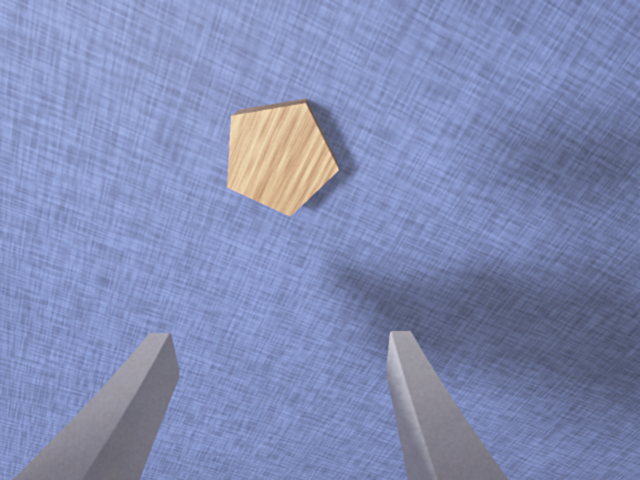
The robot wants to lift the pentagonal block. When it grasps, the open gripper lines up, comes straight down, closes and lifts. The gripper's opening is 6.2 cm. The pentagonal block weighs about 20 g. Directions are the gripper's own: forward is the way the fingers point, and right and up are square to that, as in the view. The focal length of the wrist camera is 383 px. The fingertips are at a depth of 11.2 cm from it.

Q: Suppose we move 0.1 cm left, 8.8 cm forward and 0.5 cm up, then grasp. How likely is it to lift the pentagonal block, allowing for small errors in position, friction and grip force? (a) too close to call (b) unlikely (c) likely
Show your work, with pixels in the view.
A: Open fingertips: (229, 219) and (355, 219)
Their height above the table: 0.9 cm
Way in: clear.
The fingers overlap it by 1.1 cm from their tips.
They only catch its edge, so the first finger pushes it aside.
Answer: b

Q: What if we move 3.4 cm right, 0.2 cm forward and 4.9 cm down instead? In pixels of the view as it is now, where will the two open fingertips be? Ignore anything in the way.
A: (296, 455) and (471, 453)

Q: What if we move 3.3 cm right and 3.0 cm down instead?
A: (292, 423) and (481, 421)

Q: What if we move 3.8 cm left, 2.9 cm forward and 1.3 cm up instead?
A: (85, 266) and (265, 265)

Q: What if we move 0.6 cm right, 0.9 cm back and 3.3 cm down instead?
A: (201, 456) and (402, 453)
